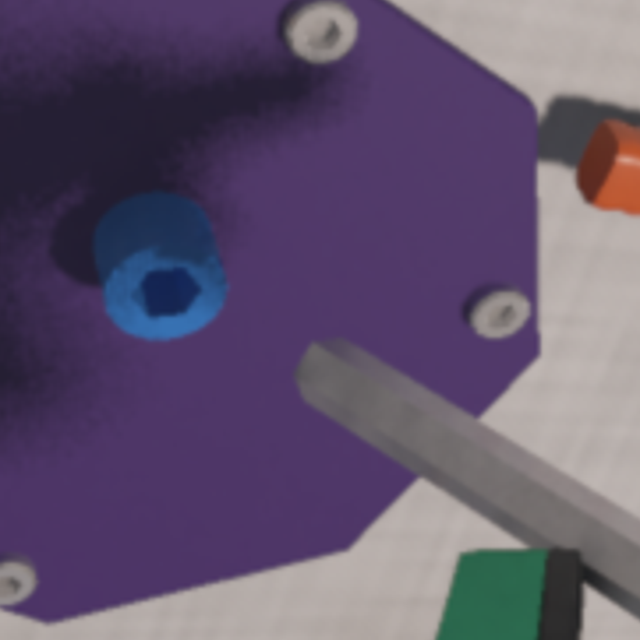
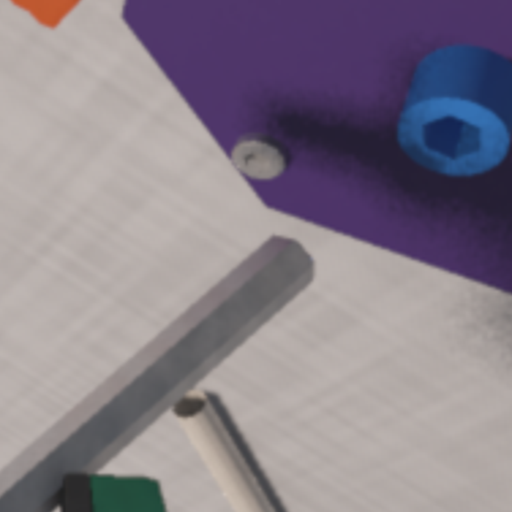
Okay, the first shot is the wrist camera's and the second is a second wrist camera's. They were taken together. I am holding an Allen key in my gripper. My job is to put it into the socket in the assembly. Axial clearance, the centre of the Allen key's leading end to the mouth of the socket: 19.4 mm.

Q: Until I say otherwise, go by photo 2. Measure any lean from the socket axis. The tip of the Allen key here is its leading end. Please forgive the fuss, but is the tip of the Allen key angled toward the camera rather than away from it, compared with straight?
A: Yes
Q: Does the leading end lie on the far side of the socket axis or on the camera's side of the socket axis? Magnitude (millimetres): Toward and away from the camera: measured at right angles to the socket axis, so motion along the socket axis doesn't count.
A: Far side, 3.0 mm
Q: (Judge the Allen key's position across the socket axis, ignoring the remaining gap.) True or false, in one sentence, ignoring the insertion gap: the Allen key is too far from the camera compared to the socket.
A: True, it is too far from the camera.
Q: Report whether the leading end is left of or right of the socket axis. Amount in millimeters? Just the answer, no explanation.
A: Left, 11.2 mm
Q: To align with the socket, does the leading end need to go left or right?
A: Right
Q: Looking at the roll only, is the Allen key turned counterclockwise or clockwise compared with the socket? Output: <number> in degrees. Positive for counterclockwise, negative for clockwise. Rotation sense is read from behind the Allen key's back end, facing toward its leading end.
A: -12
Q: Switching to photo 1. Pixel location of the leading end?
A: (320, 367)
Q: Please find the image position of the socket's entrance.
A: (166, 292)
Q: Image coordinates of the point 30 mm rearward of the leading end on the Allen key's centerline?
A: (552, 513)
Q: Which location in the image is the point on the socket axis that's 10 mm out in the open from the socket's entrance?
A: (183, 359)
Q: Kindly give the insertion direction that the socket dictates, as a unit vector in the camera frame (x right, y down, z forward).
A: [-0.35, -0.60, 0.72]
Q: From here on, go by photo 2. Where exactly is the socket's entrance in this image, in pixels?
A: (451, 137)
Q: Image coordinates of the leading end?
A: (295, 255)
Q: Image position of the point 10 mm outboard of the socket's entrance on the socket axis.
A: (432, 203)
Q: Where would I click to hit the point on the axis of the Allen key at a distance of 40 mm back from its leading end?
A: (12, 503)
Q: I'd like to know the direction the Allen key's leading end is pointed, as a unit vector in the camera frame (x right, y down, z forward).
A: [0.76, -0.60, 0.27]
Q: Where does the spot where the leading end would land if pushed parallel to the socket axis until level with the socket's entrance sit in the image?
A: (341, 128)
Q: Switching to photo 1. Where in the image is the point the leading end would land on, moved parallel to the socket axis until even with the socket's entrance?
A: (277, 237)
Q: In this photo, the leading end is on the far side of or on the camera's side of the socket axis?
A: Camera's side
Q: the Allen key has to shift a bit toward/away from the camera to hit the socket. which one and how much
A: away, 3.0 mm
